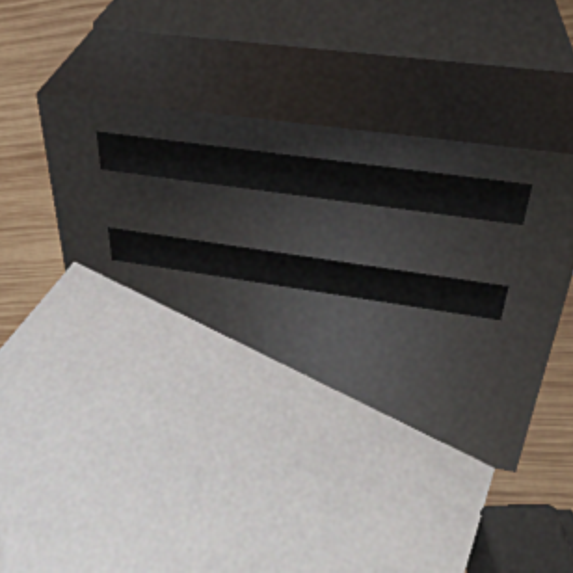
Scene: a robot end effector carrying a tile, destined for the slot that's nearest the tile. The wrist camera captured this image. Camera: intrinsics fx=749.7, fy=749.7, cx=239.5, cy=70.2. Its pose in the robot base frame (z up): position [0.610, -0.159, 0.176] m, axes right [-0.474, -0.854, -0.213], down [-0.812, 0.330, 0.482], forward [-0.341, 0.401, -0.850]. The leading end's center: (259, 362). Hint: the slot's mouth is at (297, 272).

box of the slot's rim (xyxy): [107, 227, 508, 320]

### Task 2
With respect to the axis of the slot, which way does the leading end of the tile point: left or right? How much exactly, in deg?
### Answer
right, 16 degrees

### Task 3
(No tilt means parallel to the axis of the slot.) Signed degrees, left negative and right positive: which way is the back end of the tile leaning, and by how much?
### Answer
-16°

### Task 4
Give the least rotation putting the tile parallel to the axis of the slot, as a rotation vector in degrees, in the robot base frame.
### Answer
[21, 1, 0]
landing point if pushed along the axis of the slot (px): (283, 258)
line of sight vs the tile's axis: 66 degrees

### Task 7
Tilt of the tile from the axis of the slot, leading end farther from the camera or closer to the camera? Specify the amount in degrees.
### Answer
closer, 14 degrees

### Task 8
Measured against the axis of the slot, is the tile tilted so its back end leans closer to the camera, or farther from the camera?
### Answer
farther

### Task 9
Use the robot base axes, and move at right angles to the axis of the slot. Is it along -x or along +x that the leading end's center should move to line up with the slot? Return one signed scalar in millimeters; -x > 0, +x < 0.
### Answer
3.4

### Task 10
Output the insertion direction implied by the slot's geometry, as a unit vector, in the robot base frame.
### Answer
[0.00, 0.00, -1.00]
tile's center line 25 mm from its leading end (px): (158, 539)
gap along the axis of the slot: 20.9 mm

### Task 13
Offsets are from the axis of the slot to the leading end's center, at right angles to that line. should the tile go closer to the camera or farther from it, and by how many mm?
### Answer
farther from the camera, 2.2 mm

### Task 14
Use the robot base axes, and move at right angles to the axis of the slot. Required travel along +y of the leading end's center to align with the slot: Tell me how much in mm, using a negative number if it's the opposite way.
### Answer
-0.8
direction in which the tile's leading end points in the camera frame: [0.49, -0.58, 0.65]
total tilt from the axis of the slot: 21 degrees
